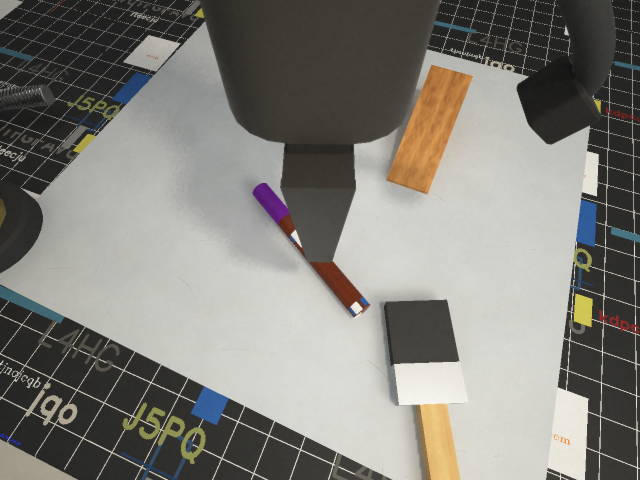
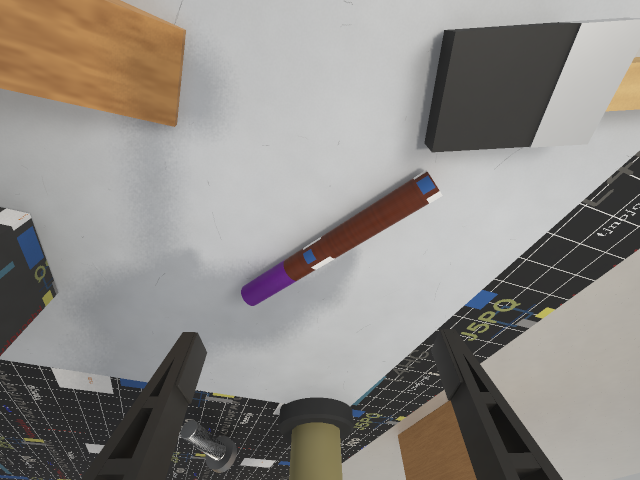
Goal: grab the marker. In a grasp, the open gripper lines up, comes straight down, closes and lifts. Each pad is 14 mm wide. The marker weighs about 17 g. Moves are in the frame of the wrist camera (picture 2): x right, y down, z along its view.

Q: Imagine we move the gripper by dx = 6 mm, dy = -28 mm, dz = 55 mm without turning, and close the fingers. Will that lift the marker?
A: No

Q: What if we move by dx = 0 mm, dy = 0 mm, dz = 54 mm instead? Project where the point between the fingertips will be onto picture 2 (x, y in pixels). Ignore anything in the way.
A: (319, 308)

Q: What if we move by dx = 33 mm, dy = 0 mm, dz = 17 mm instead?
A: (392, 327)

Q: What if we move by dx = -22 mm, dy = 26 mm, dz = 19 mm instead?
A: (272, 382)

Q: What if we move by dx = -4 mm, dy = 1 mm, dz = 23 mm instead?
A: (311, 324)
